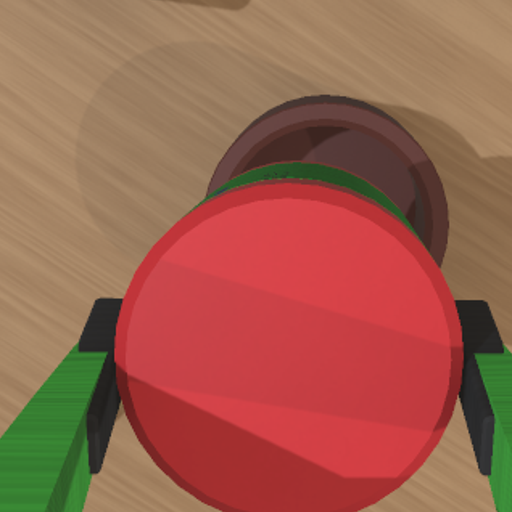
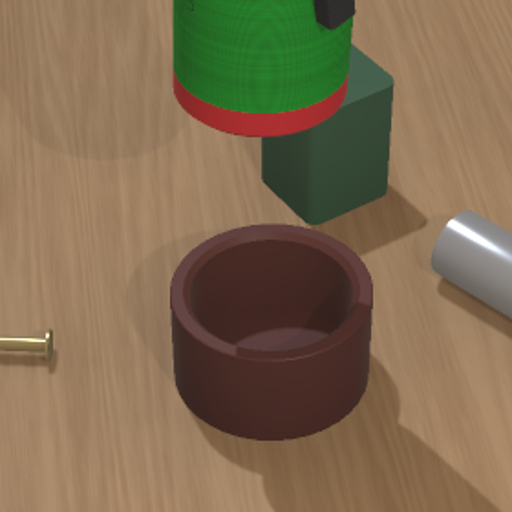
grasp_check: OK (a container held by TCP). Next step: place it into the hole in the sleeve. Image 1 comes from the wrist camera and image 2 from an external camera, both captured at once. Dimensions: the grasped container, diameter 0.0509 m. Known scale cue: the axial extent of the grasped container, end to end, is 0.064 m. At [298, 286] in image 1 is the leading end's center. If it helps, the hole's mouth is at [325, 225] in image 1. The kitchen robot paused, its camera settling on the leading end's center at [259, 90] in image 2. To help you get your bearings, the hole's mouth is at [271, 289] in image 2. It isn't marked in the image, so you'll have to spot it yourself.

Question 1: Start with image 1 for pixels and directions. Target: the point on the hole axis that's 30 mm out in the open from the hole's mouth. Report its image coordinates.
[325, 246]

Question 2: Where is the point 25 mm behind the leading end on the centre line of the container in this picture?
[295, 309]

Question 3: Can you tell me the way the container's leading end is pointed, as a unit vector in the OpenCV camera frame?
[0.01, -0.10, 0.99]

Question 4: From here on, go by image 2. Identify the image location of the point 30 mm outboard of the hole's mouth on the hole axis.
[271, 217]

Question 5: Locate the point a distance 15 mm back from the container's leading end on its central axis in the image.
[261, 46]

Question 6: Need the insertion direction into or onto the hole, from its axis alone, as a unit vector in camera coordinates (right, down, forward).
[0.08, 0.69, 0.72]

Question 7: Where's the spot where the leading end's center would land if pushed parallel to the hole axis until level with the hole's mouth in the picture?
[260, 279]

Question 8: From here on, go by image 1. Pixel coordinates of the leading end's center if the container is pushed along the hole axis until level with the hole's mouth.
[304, 224]

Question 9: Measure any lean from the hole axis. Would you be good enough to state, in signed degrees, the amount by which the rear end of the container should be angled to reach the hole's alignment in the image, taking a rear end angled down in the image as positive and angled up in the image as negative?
+3°

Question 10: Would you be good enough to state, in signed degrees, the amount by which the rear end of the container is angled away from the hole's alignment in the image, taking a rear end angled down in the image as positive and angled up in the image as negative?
-3°

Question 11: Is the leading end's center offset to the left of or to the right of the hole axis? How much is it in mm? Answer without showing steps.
5.6 mm left

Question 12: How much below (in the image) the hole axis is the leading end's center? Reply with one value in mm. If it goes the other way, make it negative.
-0.4

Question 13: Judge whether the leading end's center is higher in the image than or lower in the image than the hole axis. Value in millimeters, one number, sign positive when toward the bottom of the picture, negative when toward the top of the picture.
-0.4

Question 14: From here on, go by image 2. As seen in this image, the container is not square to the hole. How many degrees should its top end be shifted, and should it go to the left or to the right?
2 degrees, to the left

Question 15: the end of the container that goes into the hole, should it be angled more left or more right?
right
